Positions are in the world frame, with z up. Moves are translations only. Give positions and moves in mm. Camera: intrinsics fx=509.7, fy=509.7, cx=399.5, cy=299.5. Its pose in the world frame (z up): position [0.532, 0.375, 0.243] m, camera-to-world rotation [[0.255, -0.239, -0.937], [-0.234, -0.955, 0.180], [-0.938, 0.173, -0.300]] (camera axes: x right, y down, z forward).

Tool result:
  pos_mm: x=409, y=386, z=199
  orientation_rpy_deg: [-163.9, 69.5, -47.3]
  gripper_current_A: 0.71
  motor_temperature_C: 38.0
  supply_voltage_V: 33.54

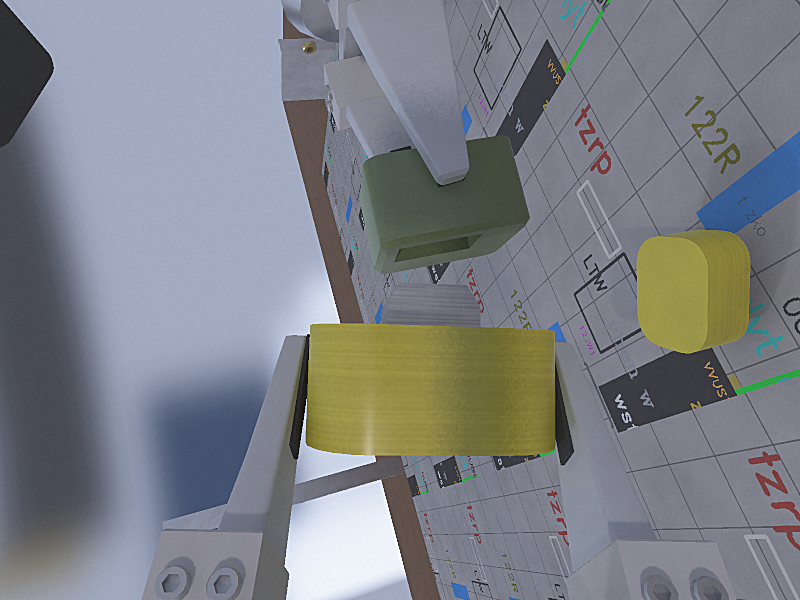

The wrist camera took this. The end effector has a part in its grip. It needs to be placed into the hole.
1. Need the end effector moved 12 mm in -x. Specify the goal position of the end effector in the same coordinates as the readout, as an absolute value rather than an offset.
x=397, y=386, z=199
